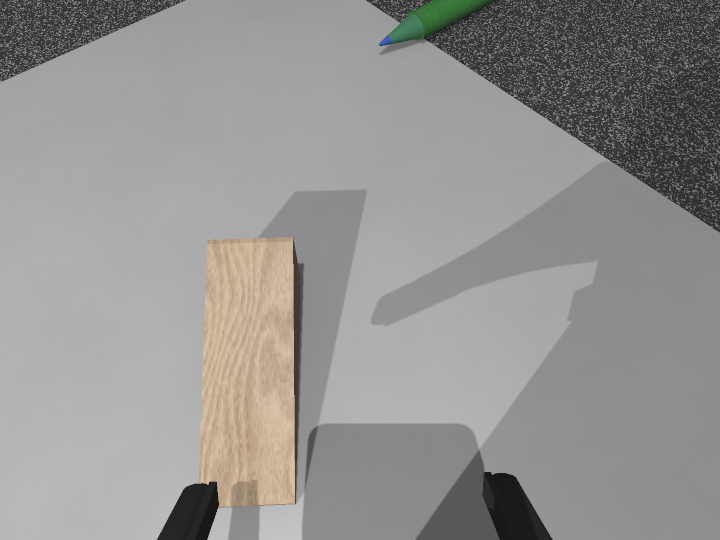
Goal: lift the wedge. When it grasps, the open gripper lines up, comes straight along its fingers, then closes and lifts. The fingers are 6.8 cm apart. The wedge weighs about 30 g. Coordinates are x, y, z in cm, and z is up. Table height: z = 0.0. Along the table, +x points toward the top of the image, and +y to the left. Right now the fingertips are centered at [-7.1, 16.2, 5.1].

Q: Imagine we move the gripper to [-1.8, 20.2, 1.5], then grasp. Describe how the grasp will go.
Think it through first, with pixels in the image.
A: Open fingertips: [151, 349] and [335, 345]
Their height above the table: 1.5 cm
Way in: clear.
The fingers overlap it by 0.6 cm from their tips.
Width at the pads: 3.2 cm
Once gripped, the pads press on it head-on.
Weight: about 30 g
Center of mass: [253, 338]
The pads can hold that.
Answer: It's held firmly, and lifts cleanly.
